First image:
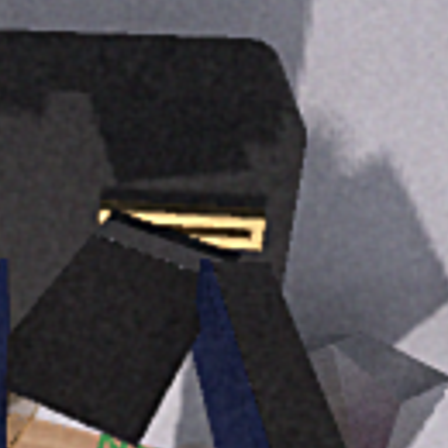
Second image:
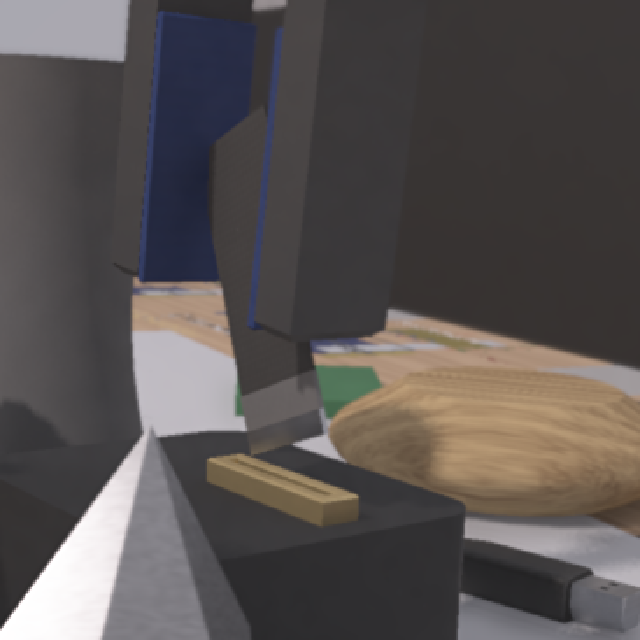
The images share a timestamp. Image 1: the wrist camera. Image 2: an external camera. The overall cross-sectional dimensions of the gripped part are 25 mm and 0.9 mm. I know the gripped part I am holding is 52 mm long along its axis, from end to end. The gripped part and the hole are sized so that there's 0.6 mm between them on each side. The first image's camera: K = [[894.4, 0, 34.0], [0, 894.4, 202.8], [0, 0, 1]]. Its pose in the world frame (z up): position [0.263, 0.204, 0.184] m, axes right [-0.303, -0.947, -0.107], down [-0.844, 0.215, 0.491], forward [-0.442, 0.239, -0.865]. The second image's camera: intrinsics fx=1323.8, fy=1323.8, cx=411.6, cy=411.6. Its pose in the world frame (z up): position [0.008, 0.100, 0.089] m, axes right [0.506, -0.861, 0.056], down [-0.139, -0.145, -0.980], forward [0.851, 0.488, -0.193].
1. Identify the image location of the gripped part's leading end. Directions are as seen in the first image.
[175, 232]

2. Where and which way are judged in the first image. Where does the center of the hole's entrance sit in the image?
[180, 230]

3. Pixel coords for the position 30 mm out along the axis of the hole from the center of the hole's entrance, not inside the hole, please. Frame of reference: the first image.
[186, 327]

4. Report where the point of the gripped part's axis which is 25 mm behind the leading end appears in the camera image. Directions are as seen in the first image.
[125, 305]

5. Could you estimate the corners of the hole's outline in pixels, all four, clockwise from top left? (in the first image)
[111, 222], [251, 229], [250, 239], [111, 231]

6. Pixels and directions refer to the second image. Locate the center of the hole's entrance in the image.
[279, 475]

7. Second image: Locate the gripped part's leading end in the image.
[288, 445]

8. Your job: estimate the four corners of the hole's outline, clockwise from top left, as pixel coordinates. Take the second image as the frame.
[228, 459], [238, 457], [336, 493], [325, 494]

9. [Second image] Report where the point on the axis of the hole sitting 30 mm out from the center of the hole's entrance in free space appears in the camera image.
[287, 287]

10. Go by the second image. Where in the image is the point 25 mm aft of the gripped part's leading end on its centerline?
[260, 293]

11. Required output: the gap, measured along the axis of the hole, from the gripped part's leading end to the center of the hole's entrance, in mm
4

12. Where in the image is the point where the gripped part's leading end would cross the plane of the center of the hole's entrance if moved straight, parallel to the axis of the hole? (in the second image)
[287, 472]

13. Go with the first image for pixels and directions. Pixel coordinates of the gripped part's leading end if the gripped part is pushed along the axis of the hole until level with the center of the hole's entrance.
[174, 219]

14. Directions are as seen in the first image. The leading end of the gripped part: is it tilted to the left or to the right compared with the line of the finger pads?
right

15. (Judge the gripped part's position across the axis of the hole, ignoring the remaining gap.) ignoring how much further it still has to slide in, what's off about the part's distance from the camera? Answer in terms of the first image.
it's too close

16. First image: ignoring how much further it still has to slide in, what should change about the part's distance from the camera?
make it farther

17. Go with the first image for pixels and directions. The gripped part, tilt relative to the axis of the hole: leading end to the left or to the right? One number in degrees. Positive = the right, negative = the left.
20

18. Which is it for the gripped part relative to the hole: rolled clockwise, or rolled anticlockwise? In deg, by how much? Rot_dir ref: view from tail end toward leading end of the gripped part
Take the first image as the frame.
7 deg clockwise

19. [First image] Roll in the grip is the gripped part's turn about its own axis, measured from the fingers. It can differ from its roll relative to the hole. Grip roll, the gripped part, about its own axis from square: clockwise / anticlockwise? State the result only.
clockwise

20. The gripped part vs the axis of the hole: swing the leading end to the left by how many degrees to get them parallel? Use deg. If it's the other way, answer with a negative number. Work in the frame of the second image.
13

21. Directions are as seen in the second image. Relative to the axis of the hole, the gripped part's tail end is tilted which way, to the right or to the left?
left
